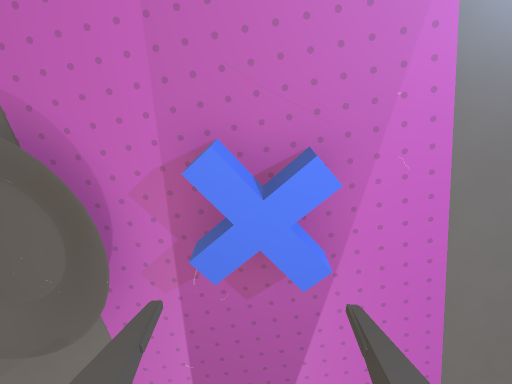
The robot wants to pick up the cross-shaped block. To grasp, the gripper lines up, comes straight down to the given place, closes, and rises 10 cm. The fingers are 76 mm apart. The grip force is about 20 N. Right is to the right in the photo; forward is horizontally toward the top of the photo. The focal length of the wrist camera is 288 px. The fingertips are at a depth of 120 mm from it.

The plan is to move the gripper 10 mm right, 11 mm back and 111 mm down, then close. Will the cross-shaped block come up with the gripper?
Yes.

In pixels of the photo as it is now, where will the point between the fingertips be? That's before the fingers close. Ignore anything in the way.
(268, 216)
